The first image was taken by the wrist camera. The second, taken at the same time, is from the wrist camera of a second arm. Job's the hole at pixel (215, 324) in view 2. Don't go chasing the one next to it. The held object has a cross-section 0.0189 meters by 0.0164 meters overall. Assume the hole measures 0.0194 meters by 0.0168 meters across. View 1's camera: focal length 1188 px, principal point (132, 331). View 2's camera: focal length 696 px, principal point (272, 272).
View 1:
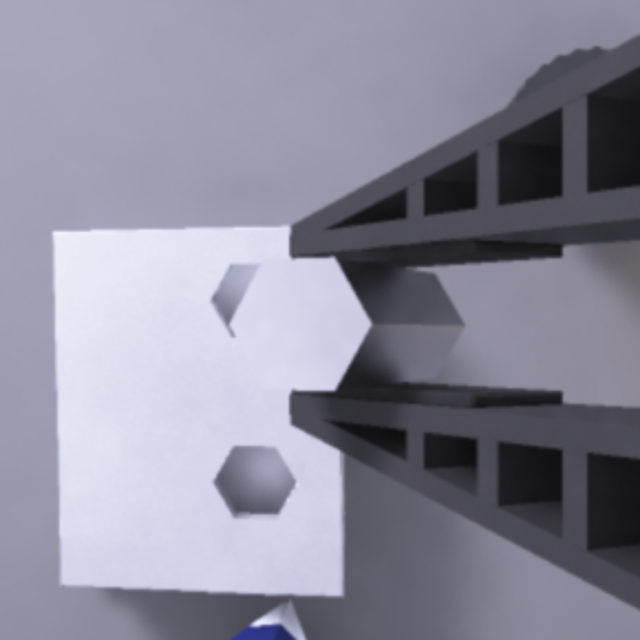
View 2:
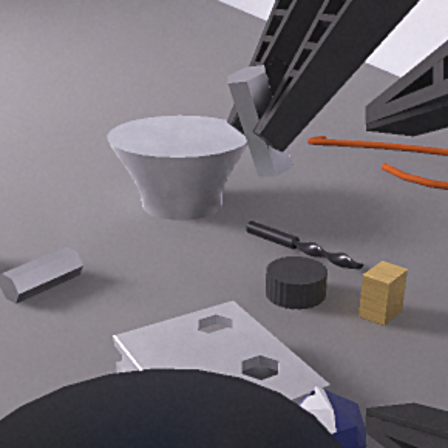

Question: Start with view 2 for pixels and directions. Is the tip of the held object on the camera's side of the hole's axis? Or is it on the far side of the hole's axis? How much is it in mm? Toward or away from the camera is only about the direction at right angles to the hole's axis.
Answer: 15.1 mm to the far side

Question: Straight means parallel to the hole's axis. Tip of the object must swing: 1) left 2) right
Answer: 1

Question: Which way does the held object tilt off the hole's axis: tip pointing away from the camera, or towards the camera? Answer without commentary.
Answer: away

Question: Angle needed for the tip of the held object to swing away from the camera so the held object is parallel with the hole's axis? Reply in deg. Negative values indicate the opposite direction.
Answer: -6
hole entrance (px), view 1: (252, 300)
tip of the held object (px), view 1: (405, 325)
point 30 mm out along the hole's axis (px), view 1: (237, 306)
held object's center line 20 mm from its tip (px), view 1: (364, 325)
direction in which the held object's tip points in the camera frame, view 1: [0.49, 0.00, 0.87]
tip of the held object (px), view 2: (275, 167)
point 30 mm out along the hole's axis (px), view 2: (214, 270)
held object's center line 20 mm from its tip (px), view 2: (262, 128)
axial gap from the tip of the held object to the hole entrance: 75.8 mm
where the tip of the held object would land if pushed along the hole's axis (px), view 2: (271, 309)
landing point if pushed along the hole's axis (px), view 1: (396, 304)

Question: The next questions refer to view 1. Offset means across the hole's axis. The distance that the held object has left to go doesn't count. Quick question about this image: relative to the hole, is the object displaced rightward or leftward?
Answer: It's displaced rightward.
